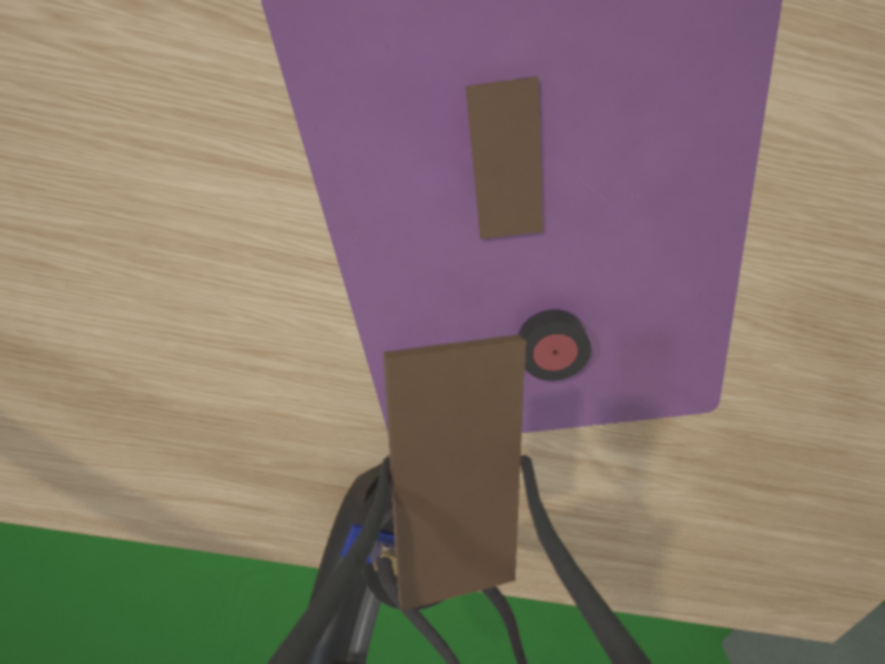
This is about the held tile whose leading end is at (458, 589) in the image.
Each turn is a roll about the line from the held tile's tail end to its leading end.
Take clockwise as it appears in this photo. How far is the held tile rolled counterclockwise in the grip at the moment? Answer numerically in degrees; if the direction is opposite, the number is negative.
18
